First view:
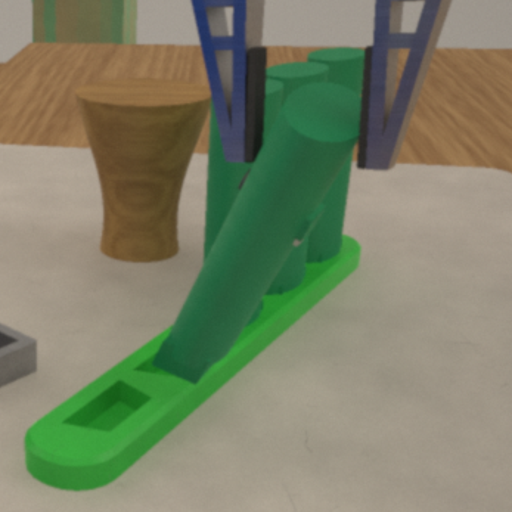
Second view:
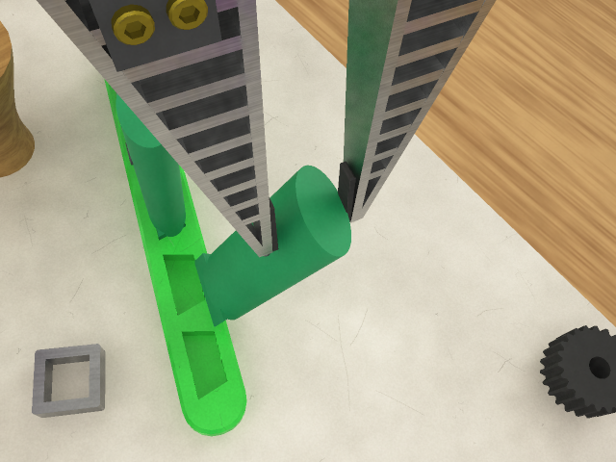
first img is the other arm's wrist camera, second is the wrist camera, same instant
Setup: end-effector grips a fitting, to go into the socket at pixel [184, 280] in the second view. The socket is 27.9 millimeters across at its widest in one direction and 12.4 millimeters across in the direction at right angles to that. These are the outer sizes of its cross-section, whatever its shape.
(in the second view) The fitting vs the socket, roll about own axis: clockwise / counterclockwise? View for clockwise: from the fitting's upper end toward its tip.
Counterclockwise

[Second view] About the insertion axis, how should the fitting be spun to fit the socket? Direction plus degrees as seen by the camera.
CW 4°

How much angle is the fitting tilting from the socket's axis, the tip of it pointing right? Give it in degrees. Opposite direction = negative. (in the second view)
-25

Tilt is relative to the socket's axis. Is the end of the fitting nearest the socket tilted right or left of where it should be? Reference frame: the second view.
left

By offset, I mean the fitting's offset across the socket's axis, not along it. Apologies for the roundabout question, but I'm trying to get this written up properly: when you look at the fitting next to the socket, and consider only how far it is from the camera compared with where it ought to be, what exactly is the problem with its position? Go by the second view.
It's too close to the camera

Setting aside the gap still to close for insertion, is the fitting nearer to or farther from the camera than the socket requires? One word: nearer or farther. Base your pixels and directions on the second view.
nearer
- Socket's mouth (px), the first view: (176, 357)
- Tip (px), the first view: (193, 353)
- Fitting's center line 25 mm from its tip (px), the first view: (230, 287)
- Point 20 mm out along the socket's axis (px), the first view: (179, 293)
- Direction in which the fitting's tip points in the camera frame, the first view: [-0.25, 0.71, 0.66]
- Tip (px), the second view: (217, 291)
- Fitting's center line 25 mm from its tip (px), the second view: (244, 270)
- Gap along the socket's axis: 9.3 mm
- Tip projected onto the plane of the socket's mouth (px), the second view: (217, 298)
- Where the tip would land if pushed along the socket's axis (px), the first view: (191, 383)

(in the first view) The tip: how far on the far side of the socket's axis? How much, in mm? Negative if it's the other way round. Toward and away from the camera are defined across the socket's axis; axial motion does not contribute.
-15.2

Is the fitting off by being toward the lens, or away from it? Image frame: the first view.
Toward the lens, 15.2 mm.
